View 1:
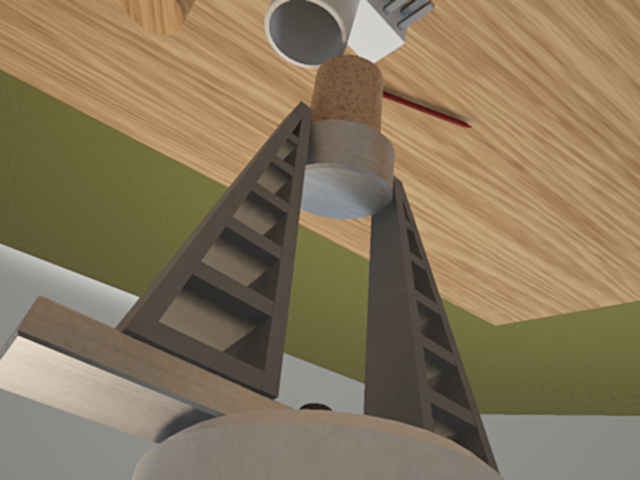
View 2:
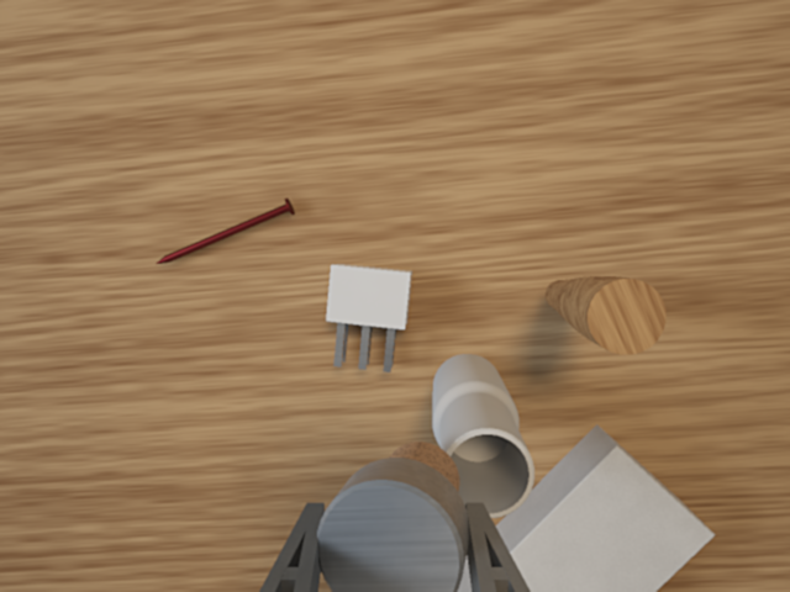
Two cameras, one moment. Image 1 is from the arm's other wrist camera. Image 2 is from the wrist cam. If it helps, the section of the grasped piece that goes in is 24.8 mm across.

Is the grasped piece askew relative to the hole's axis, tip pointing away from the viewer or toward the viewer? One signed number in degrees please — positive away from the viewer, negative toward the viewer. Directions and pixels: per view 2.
+1.0
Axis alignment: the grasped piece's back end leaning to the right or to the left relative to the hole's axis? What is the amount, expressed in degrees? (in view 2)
Left, 8.2°
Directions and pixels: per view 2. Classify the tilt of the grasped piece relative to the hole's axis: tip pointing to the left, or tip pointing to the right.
Right
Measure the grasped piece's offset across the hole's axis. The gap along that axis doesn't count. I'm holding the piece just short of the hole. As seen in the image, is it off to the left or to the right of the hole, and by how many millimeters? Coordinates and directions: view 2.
To the left, 20 mm
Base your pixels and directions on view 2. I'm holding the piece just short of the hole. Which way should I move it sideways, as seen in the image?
Right.
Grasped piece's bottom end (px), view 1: [349, 79]
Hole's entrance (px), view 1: [305, 34]
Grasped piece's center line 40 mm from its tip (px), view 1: [338, 178]
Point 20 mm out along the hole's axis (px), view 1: [290, 76]
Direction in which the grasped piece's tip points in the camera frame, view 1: [0.11, -0.92, 0.39]
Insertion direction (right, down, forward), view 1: [0.22, -0.86, 0.46]
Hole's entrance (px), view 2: [487, 474]
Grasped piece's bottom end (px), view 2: [421, 479]
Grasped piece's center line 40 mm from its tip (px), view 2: [393, 542]
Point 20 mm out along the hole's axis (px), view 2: [494, 501]
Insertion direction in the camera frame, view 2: [0.07, -0.07, 0.99]
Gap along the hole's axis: 4 mm
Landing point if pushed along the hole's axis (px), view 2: [421, 473]
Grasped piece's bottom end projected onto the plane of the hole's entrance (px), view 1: [351, 70]
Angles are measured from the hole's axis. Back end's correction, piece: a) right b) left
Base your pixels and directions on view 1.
b
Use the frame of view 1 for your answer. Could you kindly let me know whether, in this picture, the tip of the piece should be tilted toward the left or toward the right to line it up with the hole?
The tip should be tilted toward the right.
